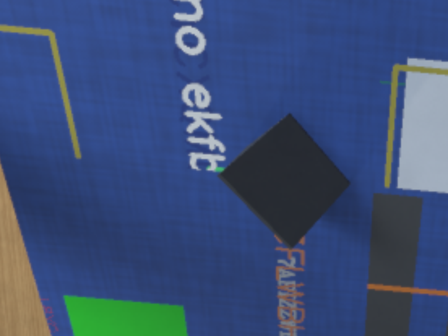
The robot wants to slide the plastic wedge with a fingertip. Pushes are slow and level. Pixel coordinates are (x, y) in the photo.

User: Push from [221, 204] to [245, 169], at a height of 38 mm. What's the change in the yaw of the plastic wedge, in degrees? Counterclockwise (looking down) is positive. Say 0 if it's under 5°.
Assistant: -29
